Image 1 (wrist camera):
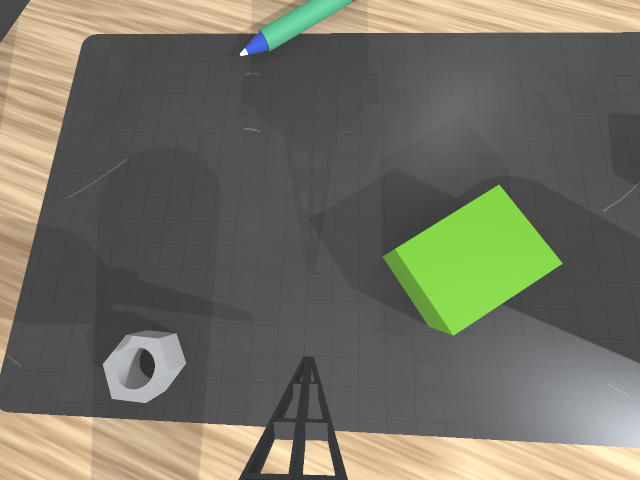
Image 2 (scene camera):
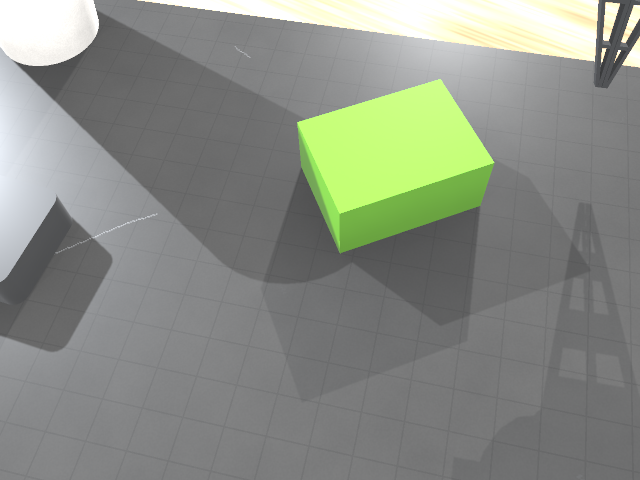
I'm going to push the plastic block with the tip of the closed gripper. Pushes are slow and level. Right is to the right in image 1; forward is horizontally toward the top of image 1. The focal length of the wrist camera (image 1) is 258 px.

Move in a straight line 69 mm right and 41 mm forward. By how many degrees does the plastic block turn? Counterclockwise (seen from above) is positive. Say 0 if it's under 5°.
0
